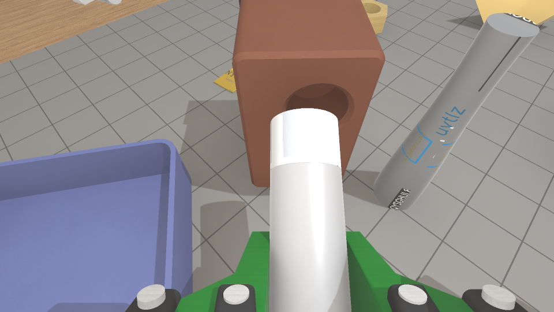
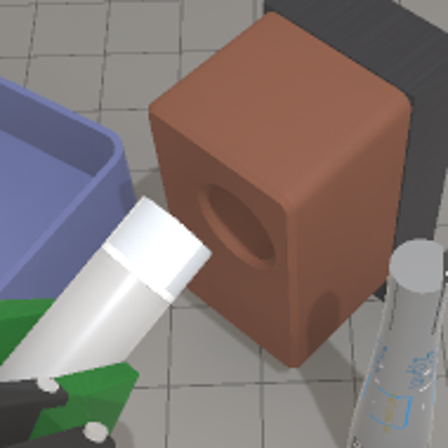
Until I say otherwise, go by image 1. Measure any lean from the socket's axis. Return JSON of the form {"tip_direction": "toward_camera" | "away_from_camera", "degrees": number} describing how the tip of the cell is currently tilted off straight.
{"tip_direction": "toward_camera", "degrees": 19.1}
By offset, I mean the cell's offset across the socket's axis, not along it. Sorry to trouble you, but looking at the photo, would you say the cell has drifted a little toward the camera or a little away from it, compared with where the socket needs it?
toward
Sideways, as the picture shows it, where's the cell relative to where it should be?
Too far left
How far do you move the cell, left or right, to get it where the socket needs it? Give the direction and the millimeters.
5 mm right
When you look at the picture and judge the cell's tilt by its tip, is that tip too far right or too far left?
The tip is too far right.
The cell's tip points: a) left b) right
b
